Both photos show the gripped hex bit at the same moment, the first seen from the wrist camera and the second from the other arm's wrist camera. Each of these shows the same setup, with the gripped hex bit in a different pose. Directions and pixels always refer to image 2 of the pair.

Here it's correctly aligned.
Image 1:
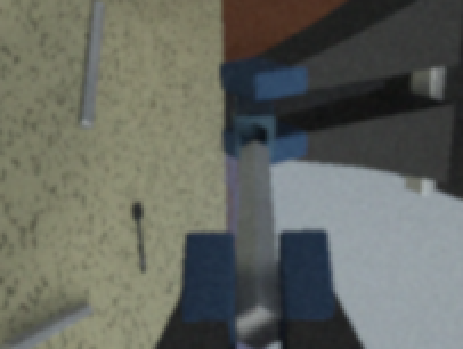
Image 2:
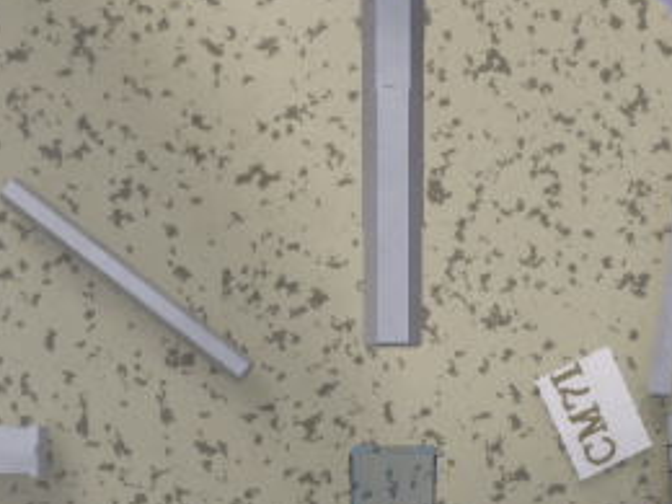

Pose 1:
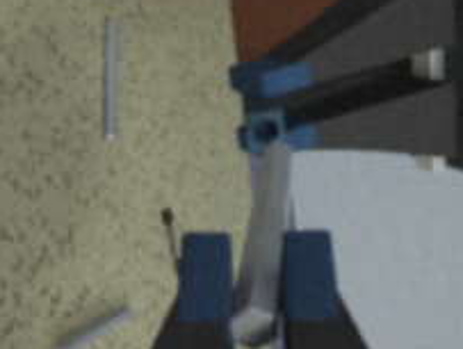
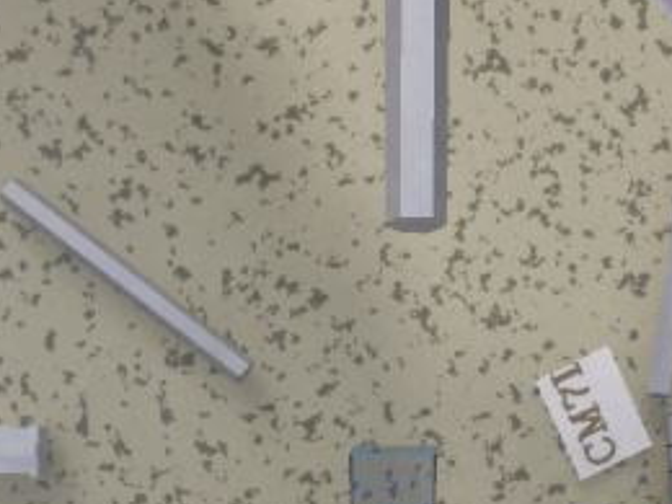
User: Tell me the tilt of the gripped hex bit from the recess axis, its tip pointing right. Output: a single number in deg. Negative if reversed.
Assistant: -0.2
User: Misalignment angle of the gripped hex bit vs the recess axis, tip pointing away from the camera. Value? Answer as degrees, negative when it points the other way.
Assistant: -5.0
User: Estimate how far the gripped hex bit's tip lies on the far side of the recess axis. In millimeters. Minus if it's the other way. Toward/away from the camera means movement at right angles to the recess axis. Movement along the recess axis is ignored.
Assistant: -3.0
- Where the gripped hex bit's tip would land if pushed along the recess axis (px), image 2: (414, 452)

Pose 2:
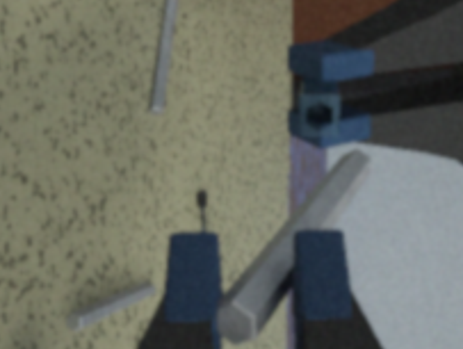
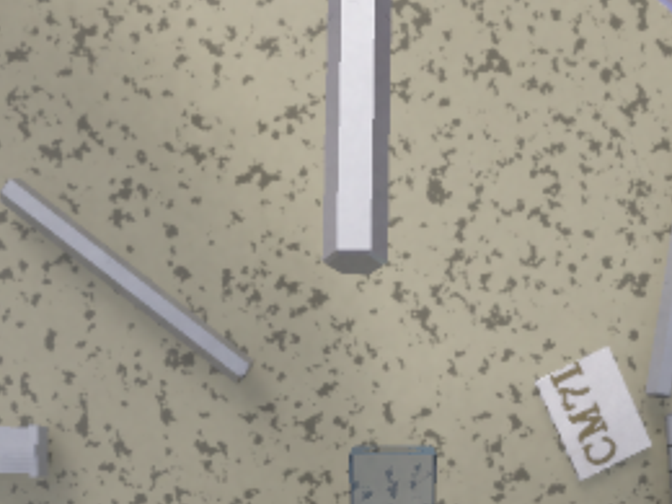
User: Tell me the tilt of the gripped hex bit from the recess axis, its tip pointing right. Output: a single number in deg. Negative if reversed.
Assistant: -1.1
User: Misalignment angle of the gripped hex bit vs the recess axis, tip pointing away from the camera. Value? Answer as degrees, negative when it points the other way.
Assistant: -16.2
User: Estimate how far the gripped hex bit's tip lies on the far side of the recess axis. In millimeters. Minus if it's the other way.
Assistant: -9.2
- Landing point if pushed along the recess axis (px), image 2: (356, 458)

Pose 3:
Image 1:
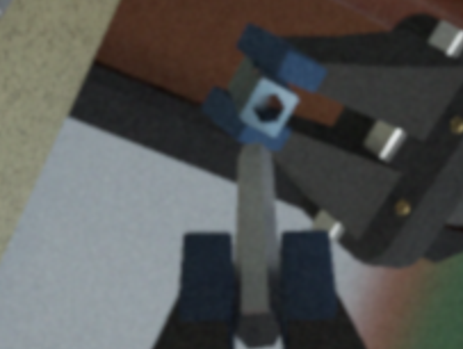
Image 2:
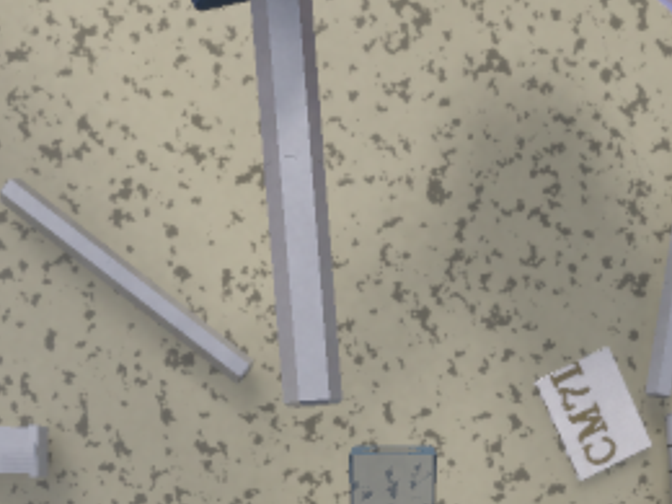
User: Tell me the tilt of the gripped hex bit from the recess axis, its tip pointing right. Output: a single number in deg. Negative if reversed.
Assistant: 3.8
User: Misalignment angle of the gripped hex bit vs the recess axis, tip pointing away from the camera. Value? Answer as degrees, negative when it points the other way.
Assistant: -6.2
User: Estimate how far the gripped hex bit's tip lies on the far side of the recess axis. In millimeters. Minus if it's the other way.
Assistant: -0.8
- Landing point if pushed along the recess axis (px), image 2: (314, 451)

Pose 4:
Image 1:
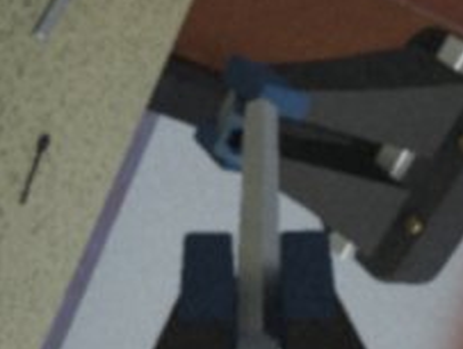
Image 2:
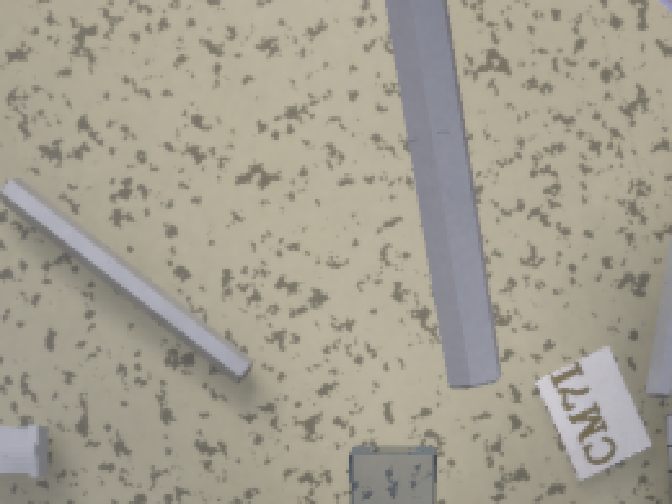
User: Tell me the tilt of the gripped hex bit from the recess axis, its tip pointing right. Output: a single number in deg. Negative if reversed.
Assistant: 10.2
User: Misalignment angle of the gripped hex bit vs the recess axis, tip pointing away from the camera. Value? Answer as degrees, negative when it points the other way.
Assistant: 4.5
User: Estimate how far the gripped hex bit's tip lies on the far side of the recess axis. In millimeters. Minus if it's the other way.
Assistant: 0.9
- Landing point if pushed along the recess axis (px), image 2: (474, 449)
